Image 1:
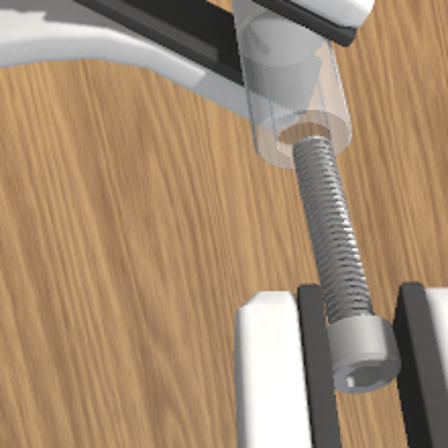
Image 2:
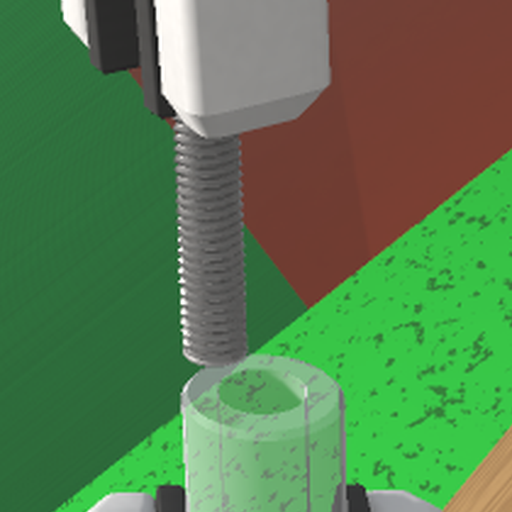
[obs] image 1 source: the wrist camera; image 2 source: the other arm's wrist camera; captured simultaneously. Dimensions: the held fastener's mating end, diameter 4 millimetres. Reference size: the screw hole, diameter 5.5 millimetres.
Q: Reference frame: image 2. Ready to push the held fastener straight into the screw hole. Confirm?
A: No. Shift the held fastener 3 mm right and 1 mm to the far side. Then slide it straight in.
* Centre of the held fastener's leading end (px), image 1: x=311, y=147
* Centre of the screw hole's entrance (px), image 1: x=303, y=140
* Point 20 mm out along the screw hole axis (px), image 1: x=342, y=331
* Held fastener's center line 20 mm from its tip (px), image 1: x=358, y=351
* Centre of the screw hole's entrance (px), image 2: x=262, y=390
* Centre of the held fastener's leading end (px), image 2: x=215, y=353
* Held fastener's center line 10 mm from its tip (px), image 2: x=209, y=195
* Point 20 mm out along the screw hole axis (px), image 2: x=251, y=79
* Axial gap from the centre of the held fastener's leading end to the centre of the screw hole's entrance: 3 mm
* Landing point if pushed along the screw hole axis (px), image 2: x=217, y=402
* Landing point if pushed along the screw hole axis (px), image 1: x=306, y=120
